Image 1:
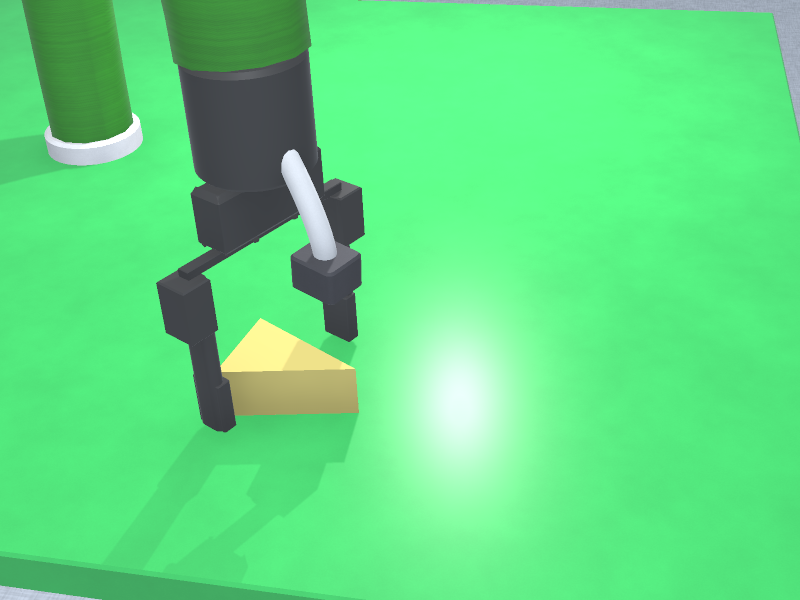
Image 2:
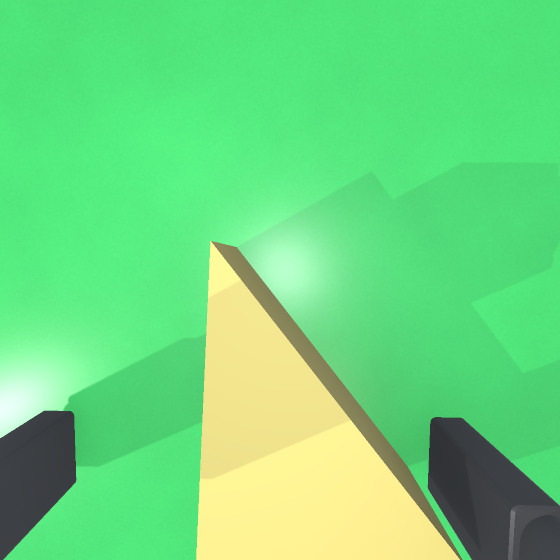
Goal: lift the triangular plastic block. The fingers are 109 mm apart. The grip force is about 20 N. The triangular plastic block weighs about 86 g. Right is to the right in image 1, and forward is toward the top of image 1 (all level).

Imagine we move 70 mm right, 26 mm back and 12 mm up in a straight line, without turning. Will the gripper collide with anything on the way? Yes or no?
No
